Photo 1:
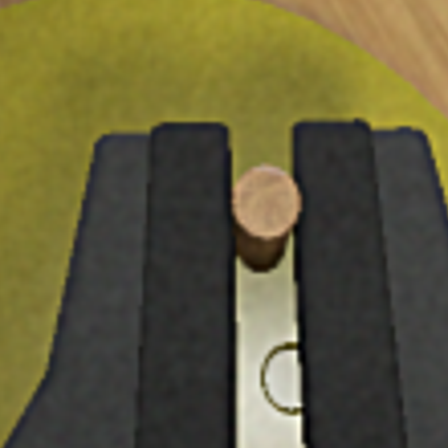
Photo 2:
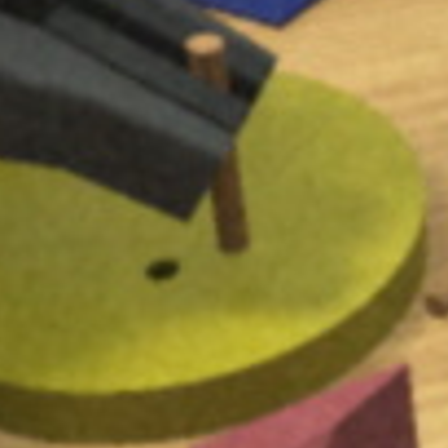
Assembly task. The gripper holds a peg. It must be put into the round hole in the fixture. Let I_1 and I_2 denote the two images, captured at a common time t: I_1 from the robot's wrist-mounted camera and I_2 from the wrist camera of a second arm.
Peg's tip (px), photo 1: (260, 245)
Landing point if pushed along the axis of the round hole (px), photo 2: (236, 264)
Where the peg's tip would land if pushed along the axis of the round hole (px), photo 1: (260, 248)
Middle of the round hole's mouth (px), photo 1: (292, 378)
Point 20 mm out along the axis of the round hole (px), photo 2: (142, 157)
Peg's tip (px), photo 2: (234, 245)
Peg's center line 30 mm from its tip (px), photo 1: (265, 208)
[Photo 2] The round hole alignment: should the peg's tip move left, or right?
Left
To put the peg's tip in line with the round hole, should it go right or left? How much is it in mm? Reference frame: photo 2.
Left, 10.7 mm
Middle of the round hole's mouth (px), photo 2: (162, 268)
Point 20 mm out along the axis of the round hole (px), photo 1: (297, 376)
